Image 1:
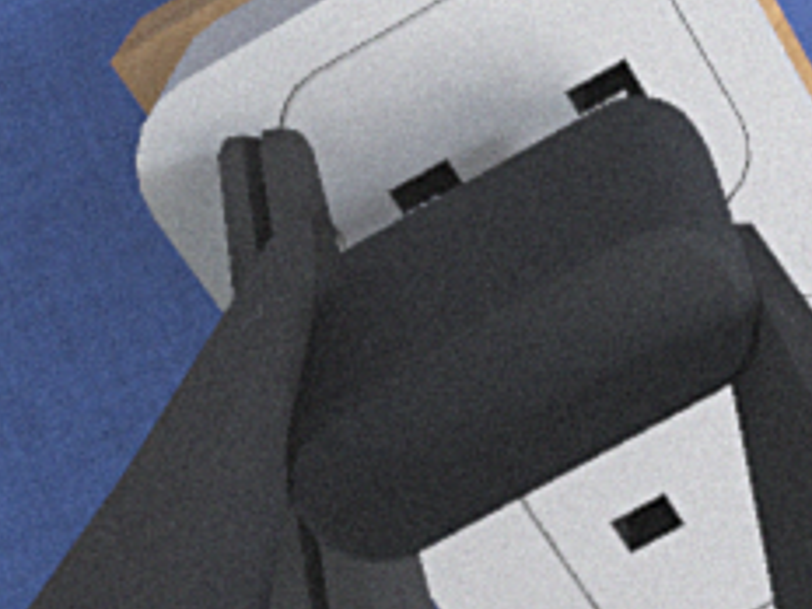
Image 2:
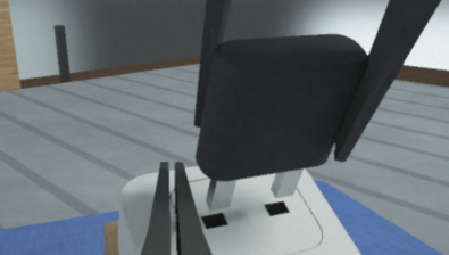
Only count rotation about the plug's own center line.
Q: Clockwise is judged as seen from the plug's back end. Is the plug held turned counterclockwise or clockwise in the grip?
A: Counterclockwise
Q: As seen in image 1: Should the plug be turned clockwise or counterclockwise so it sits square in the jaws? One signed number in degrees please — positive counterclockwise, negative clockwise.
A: -31
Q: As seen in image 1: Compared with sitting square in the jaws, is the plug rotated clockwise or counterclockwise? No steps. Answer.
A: Counterclockwise
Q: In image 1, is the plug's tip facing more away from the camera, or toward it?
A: Away
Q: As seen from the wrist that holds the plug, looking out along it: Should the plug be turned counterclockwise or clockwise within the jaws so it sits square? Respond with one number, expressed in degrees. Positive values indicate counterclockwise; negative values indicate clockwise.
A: -31
